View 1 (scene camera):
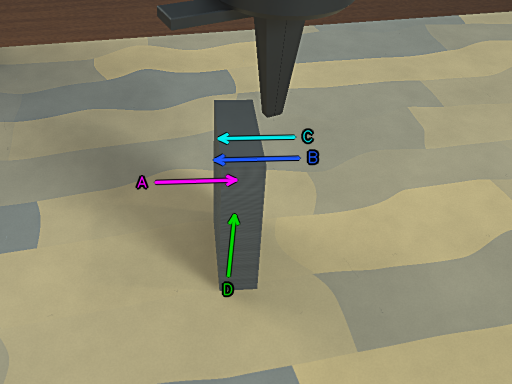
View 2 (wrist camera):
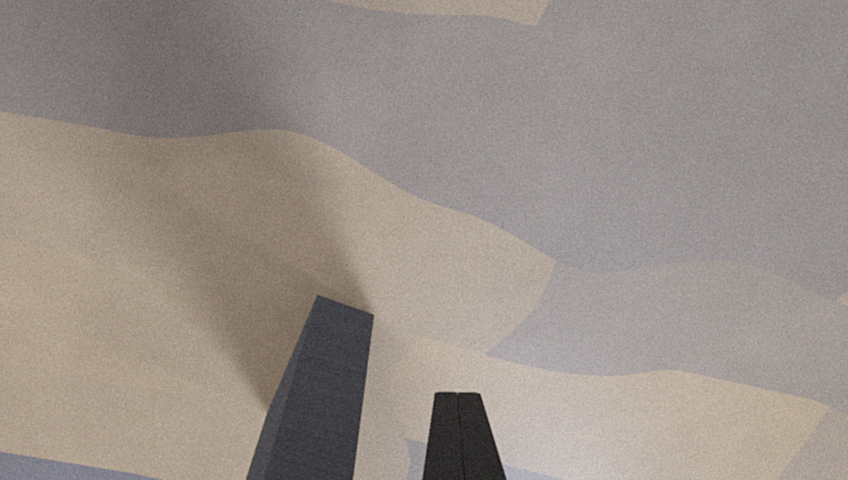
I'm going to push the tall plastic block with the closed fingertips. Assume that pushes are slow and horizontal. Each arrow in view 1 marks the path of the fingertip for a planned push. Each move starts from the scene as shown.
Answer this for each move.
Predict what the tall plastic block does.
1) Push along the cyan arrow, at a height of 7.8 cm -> It starts to tip over.
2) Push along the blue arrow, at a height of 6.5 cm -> It starts to tip over.
